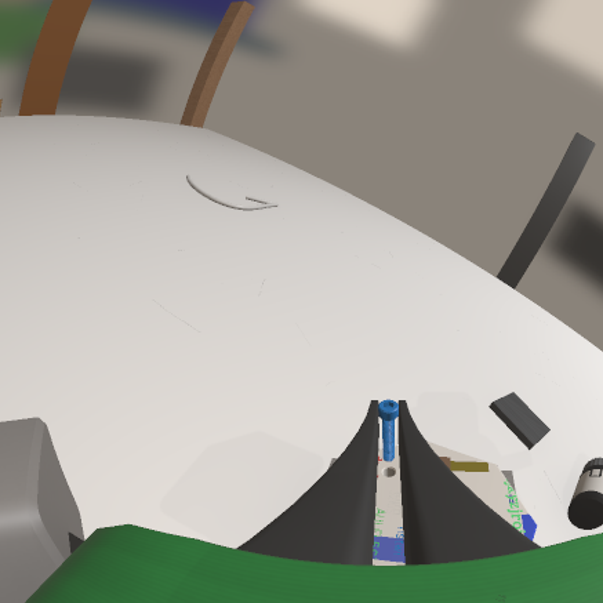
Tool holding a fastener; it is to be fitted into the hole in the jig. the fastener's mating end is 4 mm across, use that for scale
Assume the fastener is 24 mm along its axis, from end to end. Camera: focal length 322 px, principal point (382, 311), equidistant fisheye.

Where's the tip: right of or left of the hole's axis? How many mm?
0.0 mm
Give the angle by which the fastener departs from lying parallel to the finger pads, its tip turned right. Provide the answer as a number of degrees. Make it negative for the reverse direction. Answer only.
0
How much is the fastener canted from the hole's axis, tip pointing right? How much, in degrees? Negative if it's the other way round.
0
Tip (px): (388, 457)
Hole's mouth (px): (388, 471)
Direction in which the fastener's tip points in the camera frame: [0.02, 0.92, 0.39]
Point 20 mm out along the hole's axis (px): (388, 433)
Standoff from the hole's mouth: 7.9 mm
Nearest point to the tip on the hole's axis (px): (388, 457)
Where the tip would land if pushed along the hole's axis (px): (388, 471)
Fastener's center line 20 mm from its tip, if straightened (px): (388, 415)
